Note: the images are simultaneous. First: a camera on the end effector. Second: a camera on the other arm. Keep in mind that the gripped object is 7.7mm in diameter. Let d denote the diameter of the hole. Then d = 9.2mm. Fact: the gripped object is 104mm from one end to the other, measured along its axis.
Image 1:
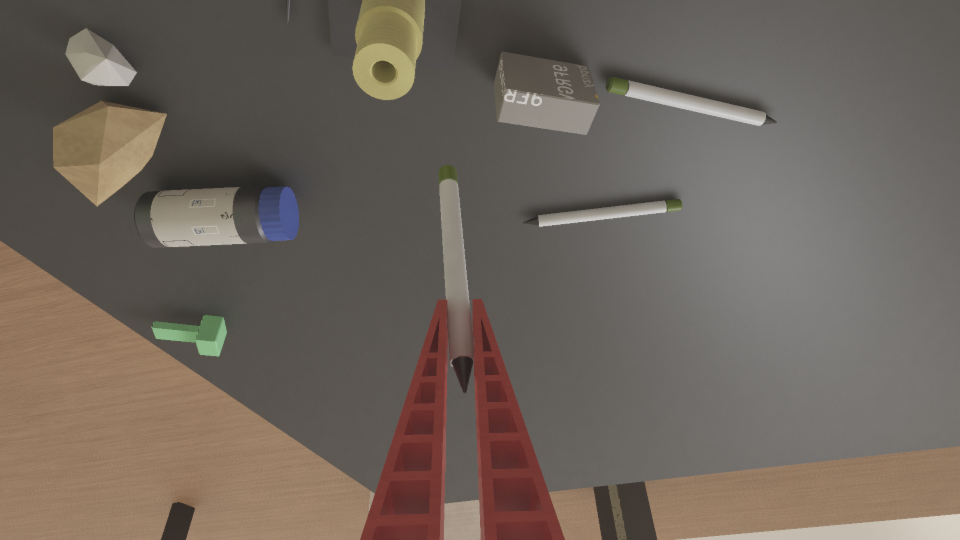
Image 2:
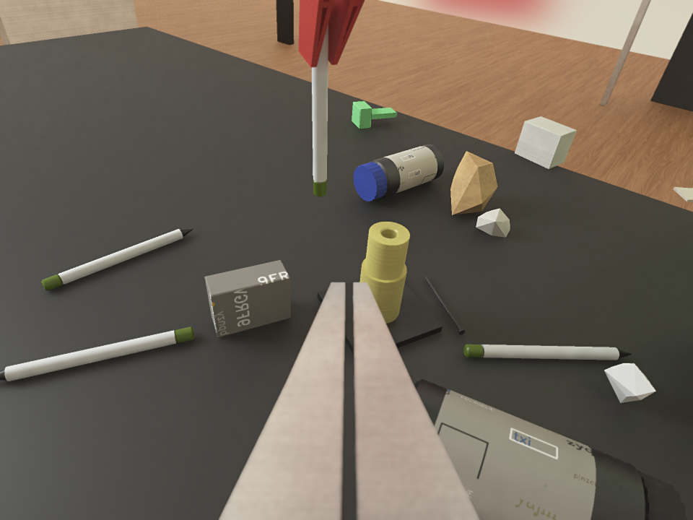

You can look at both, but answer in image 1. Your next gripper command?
Tilt the gripped object's tail end 3° left and 3° away from the camera, pivoting on its leading end. Shift the gripped object 27.9 mm left and 34.0 mm toward the camera. Then slide it straight in.
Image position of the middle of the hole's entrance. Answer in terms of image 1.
(383, 72)
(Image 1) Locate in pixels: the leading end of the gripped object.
(447, 170)
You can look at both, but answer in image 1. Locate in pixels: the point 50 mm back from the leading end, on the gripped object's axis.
(454, 257)
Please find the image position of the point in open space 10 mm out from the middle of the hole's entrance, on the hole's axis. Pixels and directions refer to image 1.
(381, 87)
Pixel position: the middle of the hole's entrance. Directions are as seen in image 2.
(389, 233)
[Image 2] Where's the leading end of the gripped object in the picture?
(320, 194)
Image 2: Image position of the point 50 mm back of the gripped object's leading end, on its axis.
(319, 110)
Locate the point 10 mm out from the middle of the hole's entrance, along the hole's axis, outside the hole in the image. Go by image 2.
(391, 218)
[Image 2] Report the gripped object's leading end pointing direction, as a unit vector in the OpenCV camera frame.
[-0.04, 0.74, 0.67]
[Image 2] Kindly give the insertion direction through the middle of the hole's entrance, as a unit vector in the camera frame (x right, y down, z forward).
[-0.07, 0.78, 0.62]
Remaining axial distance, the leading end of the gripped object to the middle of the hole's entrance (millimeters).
12.3 mm
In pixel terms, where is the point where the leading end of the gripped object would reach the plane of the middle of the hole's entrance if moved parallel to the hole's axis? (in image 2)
(319, 212)
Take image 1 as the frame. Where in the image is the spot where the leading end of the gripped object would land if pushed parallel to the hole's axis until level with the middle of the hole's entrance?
(447, 152)
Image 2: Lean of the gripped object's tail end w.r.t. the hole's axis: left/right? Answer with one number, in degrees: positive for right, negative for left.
-1
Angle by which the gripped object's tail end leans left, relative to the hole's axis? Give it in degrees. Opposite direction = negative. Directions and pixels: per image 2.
1
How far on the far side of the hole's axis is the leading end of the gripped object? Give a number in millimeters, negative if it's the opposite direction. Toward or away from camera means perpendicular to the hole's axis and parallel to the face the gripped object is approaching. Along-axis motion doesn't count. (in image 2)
15.4
